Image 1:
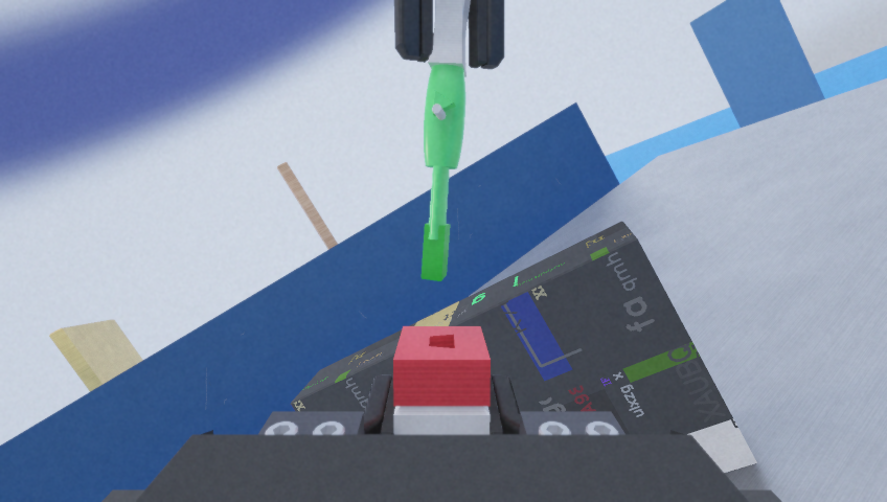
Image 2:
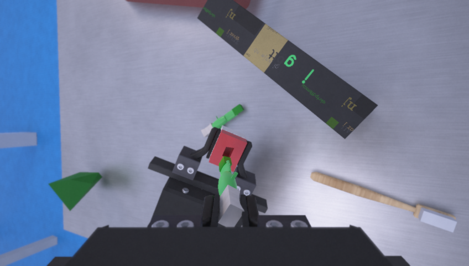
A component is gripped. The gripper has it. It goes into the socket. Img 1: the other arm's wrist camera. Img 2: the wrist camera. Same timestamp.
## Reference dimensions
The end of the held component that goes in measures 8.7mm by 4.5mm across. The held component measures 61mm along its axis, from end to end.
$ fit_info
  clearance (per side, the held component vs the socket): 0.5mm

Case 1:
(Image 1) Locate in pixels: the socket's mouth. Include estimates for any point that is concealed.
[441, 341]

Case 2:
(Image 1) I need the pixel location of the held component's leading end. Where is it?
[433, 277]

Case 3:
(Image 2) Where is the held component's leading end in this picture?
[224, 161]

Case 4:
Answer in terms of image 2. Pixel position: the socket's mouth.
[227, 152]

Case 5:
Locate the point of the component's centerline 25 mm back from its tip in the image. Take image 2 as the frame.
[226, 178]

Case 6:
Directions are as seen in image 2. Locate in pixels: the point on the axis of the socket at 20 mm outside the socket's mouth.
[227, 163]

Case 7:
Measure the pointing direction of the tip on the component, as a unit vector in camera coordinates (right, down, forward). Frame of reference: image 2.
[-0.09, -0.25, 0.96]

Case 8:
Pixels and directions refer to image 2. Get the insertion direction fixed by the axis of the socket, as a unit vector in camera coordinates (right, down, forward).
[-0.02, -0.24, 0.97]

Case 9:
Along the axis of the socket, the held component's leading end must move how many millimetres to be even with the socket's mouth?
14.7 mm

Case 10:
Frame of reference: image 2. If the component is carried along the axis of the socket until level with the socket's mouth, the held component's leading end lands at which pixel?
[224, 153]

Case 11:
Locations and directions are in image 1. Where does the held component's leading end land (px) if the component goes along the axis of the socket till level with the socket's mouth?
[433, 343]

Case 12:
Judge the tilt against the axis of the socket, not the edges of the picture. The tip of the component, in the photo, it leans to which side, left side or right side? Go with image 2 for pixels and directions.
left

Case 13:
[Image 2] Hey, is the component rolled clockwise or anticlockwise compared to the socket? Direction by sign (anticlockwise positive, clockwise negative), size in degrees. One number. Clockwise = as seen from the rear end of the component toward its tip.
-8

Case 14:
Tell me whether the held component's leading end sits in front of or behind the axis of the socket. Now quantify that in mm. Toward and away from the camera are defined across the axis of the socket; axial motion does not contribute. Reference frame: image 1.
1.5 mm in front

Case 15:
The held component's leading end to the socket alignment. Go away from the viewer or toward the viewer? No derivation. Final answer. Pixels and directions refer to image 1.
Away
